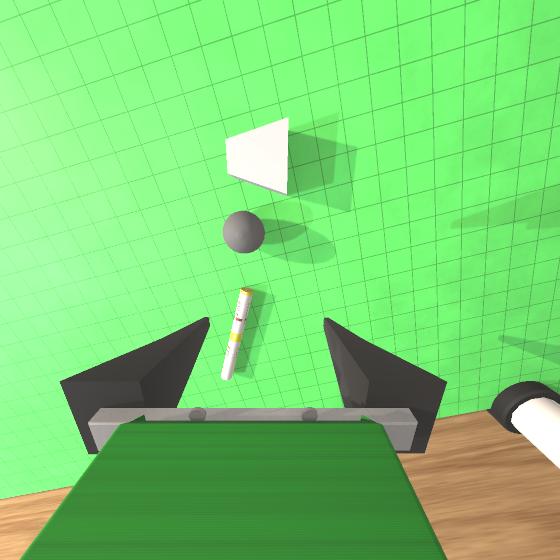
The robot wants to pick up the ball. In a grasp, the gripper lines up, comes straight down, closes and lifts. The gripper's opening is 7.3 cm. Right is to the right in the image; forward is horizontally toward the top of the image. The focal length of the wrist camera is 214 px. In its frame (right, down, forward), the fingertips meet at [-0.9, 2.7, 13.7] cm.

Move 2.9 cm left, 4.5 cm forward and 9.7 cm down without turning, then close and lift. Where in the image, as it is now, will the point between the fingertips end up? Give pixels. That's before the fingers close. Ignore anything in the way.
[241, 233]

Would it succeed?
No.

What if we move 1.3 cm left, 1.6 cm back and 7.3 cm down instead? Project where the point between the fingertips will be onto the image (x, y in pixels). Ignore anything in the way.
[257, 298]

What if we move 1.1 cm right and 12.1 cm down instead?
[281, 270]
